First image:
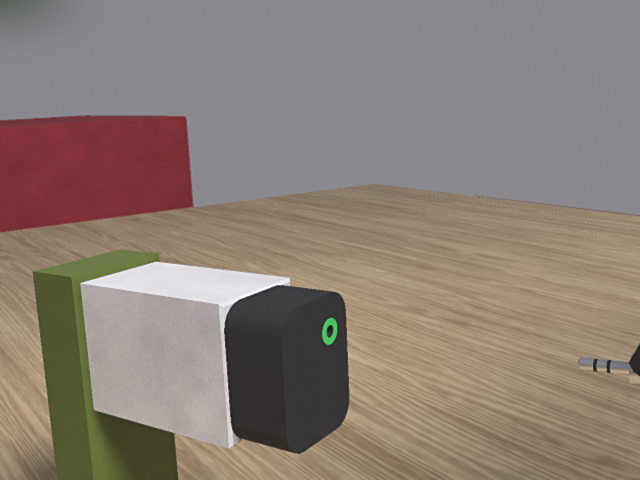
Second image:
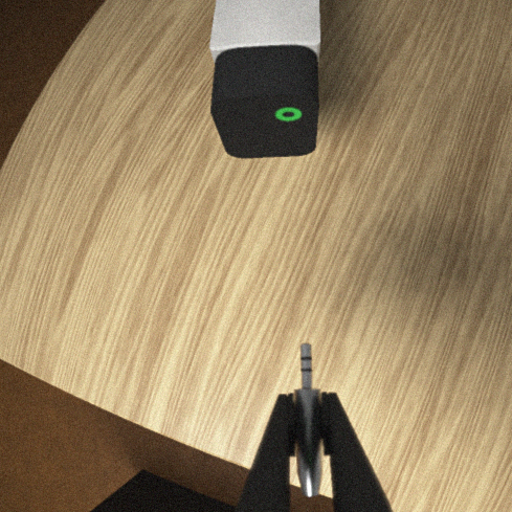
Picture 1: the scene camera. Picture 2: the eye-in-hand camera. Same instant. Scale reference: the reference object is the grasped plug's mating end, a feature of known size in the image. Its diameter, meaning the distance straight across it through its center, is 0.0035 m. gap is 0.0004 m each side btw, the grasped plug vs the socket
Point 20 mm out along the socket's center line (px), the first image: [383, 339]
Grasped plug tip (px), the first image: [579, 363]
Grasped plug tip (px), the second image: [305, 343]
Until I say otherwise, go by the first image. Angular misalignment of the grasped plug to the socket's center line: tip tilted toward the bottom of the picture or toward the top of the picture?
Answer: Down
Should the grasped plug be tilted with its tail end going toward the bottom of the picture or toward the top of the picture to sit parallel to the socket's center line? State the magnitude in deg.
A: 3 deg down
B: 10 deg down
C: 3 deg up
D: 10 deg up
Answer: A
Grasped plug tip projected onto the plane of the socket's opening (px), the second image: [301, 113]
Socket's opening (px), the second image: [288, 114]
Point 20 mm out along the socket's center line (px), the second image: [288, 164]
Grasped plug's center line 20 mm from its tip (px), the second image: [307, 408]
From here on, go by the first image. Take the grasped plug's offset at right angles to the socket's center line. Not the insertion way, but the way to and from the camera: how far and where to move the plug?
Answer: 4 mm closer to the camera
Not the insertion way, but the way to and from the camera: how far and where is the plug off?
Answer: 4 mm too far from the camera
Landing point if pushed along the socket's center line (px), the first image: [337, 325]
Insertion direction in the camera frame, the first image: [-0.83, -0.07, 0.56]
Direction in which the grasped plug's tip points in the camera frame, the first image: [-0.82, -0.01, 0.57]
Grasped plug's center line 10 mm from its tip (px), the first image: [616, 367]
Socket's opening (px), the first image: [329, 331]
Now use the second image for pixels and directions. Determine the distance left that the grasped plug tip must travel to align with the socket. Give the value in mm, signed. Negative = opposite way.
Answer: 4
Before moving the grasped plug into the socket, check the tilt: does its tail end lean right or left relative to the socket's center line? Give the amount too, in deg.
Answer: 0 deg
